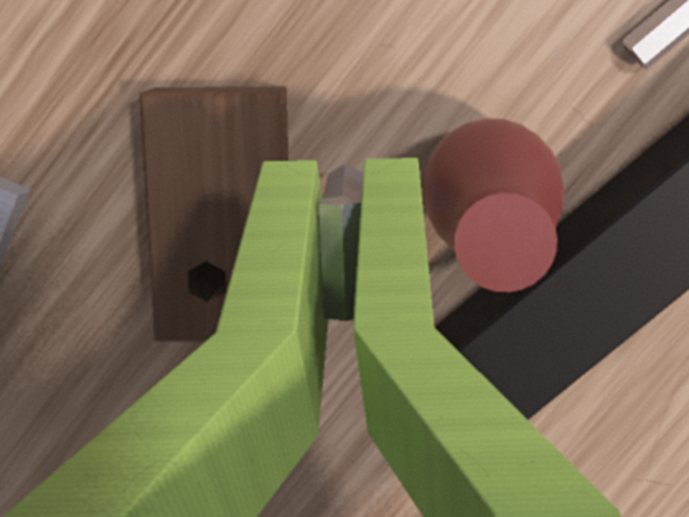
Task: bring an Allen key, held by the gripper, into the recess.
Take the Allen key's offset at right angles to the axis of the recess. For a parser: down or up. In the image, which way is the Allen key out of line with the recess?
up

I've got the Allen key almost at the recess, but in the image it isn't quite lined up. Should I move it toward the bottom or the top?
bottom

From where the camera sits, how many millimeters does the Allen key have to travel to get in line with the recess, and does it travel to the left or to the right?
24.9 mm, to the left

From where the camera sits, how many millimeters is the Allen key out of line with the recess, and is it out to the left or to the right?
24.9 mm, to the right

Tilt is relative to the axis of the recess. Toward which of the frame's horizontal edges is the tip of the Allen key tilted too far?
Toward the bottom edge

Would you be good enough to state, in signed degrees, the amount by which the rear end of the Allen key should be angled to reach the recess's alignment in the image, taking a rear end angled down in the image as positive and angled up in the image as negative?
+3°

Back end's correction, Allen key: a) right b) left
b
